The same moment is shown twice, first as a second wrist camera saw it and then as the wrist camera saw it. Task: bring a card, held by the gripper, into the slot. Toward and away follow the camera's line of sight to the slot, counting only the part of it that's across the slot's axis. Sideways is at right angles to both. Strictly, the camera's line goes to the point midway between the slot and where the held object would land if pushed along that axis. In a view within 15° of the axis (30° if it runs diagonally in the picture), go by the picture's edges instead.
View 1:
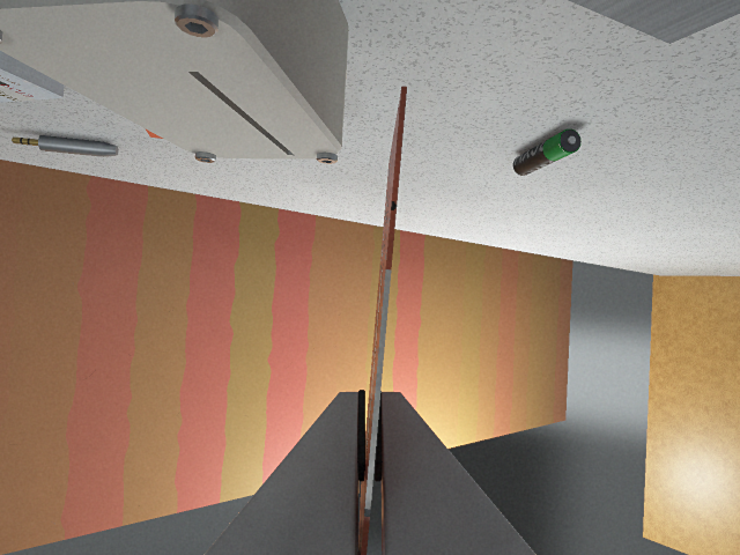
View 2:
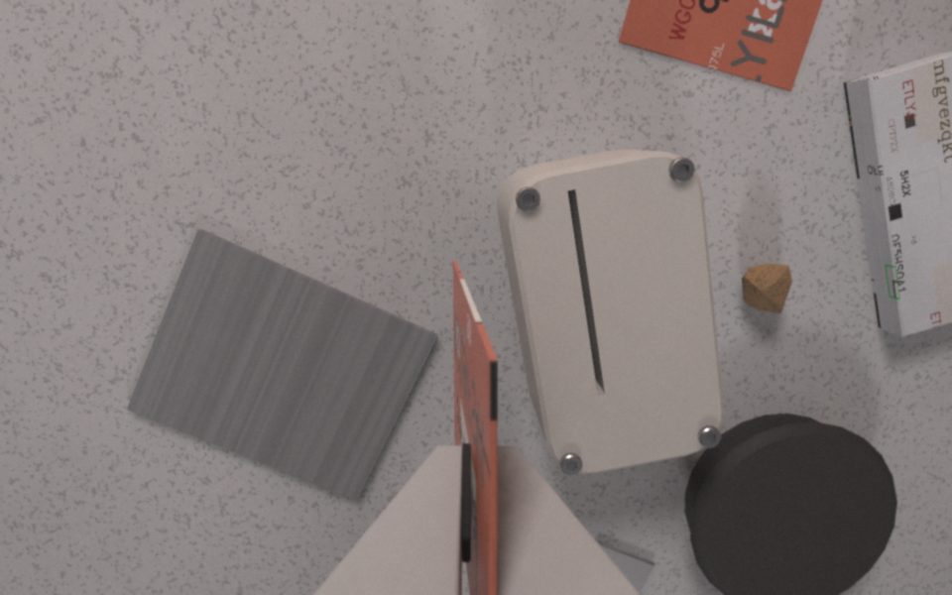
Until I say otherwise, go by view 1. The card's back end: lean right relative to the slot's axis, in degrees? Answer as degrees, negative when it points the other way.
-1
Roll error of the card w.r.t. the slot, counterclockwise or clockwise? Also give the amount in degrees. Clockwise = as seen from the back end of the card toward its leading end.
Clockwise, 11 degrees
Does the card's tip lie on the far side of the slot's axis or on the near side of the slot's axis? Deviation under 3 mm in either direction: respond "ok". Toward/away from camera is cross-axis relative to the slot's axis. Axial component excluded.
Near side
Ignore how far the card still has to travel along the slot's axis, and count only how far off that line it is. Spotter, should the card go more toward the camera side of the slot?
No
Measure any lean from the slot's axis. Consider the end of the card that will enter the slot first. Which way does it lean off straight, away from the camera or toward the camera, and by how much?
Toward the camera, 3°
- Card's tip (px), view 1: (395, 133)
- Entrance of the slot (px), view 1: (253, 122)
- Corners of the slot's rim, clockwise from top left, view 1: (189, 72), (198, 72), (294, 154), (287, 154)
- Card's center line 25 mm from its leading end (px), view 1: (385, 252)
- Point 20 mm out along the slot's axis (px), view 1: (247, 204)
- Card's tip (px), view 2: (455, 367)
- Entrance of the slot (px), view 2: (587, 296)
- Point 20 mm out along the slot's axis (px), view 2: (606, 317)
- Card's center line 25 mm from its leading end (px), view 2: (461, 401)
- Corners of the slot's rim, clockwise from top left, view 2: (567, 192), (575, 190), (604, 392), (597, 394)
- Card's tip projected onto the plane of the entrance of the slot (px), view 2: (454, 359)
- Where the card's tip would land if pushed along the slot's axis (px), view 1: (397, 105)
